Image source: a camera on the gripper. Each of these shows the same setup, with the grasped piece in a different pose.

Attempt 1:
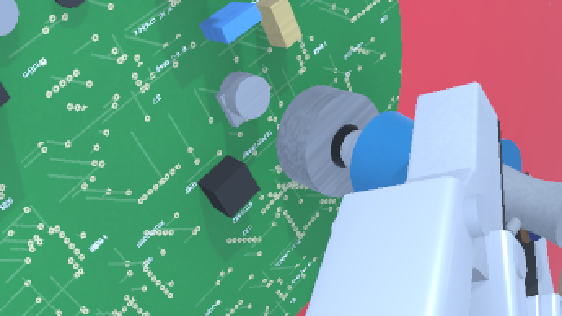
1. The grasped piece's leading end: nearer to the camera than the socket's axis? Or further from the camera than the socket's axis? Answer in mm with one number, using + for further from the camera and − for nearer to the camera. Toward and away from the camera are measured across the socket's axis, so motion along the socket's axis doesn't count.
0.0
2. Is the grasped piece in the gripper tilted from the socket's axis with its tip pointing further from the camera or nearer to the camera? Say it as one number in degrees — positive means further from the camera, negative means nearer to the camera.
0
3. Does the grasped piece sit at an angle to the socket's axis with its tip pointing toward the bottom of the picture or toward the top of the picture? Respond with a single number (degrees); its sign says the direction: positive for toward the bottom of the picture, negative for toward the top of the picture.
0
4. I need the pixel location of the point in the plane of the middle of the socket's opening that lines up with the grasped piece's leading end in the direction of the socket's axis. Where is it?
[346, 146]

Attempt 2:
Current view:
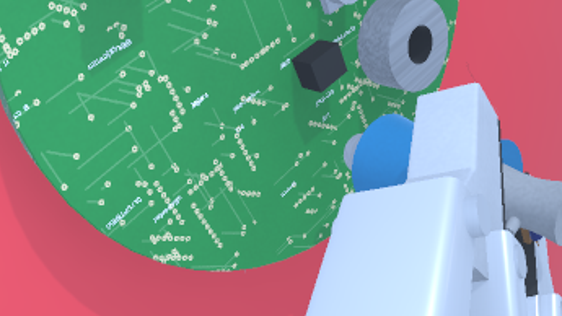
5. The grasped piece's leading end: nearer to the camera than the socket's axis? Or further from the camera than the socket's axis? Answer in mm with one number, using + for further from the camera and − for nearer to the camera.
-15.7
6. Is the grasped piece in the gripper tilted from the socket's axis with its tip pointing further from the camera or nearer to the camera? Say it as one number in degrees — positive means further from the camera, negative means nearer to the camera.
2
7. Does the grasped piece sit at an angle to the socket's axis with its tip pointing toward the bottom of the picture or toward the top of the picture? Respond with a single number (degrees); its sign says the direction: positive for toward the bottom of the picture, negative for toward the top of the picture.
1
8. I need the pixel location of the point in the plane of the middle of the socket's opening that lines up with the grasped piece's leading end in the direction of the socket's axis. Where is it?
[348, 148]

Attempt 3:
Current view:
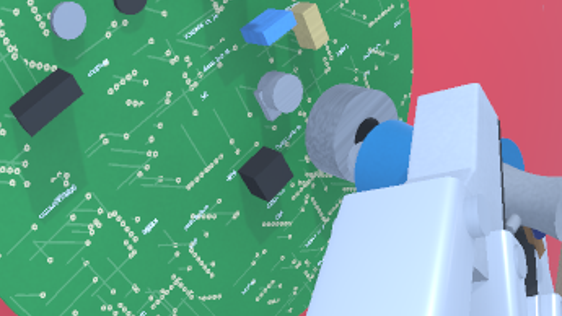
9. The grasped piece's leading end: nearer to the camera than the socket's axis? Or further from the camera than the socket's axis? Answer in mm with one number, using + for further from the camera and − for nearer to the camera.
-9.6
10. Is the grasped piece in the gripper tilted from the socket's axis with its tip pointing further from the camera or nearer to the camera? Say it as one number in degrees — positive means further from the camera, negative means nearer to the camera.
5
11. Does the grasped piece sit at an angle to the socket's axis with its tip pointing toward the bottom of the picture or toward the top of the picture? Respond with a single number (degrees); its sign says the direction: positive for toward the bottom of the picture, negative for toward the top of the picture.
2
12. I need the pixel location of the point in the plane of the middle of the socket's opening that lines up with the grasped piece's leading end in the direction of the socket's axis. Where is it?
[334, 151]

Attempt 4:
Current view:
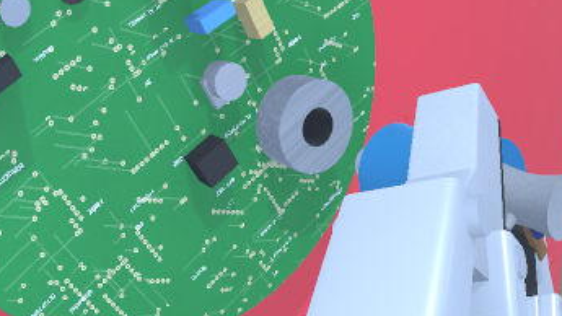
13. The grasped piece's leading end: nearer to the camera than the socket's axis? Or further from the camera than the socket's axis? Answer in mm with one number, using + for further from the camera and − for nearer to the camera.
1.5
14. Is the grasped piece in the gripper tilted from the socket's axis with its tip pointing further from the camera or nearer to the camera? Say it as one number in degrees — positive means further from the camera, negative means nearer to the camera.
7
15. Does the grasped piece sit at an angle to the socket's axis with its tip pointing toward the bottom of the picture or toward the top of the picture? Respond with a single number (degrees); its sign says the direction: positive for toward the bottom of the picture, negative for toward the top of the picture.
3
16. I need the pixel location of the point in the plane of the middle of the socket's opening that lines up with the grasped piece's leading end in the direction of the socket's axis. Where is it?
[317, 146]

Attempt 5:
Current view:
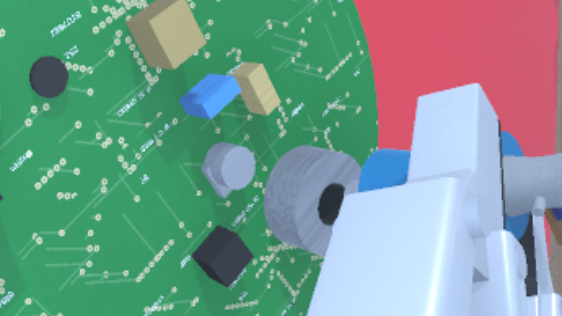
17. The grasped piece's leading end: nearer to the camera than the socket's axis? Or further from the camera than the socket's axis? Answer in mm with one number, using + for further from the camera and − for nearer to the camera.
-1.2
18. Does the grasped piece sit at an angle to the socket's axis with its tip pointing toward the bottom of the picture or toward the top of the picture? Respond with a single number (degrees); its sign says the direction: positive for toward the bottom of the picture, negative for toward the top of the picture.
14
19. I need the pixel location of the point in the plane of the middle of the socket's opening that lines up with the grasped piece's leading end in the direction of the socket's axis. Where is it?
[332, 193]
